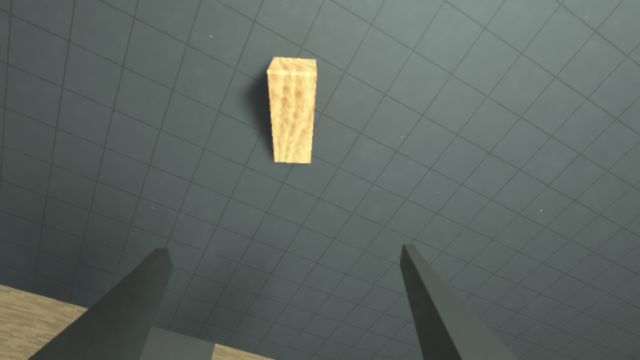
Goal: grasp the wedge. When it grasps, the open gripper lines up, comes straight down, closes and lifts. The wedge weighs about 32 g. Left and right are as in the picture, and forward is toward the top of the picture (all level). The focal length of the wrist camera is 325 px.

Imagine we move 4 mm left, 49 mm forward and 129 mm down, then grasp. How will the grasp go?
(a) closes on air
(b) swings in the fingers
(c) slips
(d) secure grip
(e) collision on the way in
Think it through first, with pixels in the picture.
Open fingertips: [218, 65] and [358, 65]
Their height above the table: 12 mm
Way in: clear.
The fingers overlap it by 29 mm from their tips.
Width at the pads: 28 mm
Once gripped, the pads press on it head-on.
Weight: about 32 g
Center of mass: [293, 104], 27 mm horizontally from the middle of where it's gripped
The pads can hold that.
Answer: d
